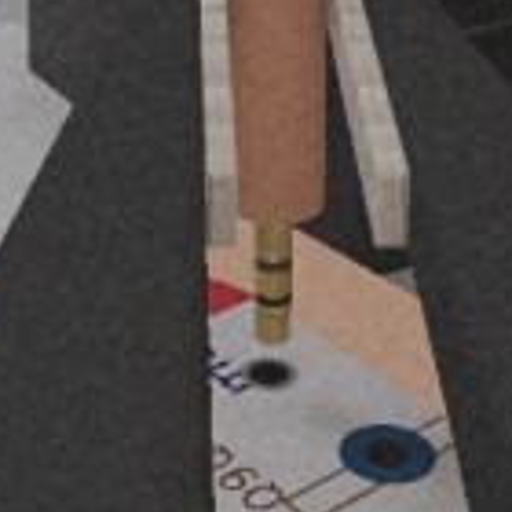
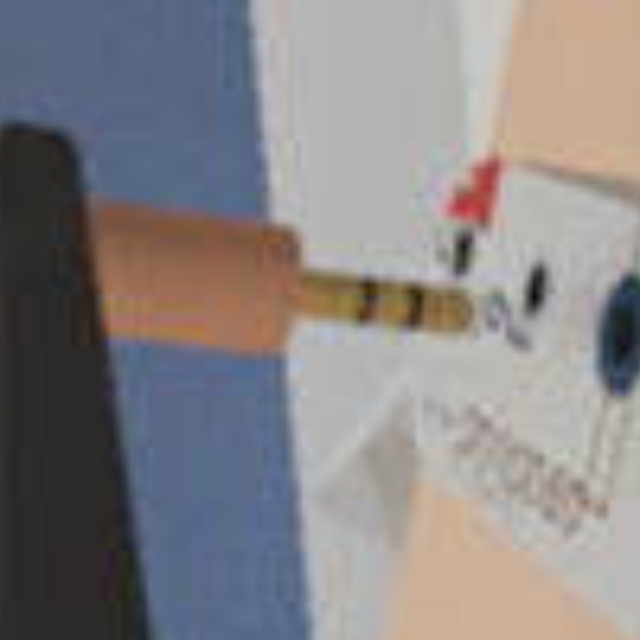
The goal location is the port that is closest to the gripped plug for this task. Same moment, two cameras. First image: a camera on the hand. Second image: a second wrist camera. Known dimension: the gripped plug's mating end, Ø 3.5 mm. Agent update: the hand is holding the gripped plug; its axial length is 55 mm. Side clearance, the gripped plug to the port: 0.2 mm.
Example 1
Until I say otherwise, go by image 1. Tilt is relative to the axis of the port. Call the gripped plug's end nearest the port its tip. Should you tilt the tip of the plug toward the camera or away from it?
toward
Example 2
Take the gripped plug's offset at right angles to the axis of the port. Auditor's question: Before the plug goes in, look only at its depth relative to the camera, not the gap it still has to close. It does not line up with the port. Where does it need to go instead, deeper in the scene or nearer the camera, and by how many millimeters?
Deeper in the scene, 3 mm
